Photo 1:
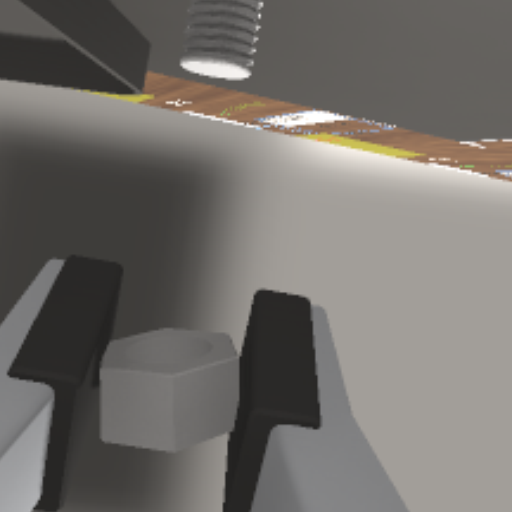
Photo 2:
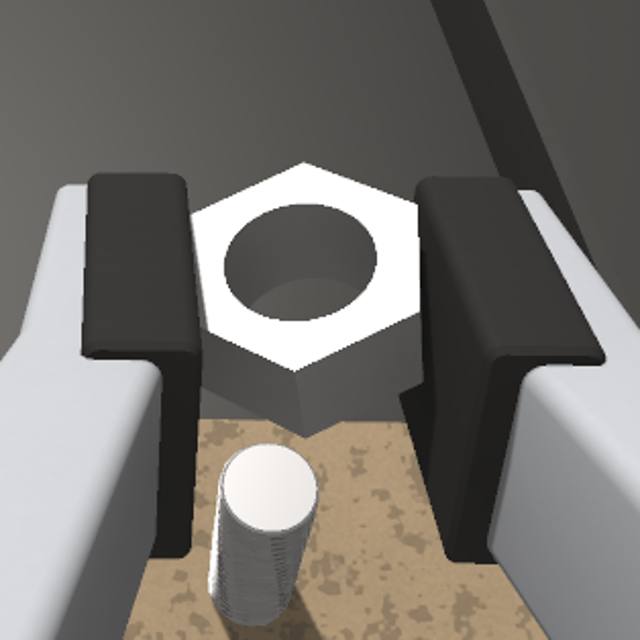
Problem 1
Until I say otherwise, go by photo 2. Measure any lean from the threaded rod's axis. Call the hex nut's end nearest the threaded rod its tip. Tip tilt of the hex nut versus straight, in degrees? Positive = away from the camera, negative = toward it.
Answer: -5.9°
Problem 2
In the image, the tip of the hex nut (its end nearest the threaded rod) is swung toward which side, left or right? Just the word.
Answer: right
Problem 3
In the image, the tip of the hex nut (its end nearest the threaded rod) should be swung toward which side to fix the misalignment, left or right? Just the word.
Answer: left
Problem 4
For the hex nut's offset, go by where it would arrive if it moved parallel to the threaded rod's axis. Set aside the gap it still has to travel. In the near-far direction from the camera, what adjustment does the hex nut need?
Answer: Move it farther from the camera.
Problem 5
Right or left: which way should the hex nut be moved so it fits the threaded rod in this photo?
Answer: left
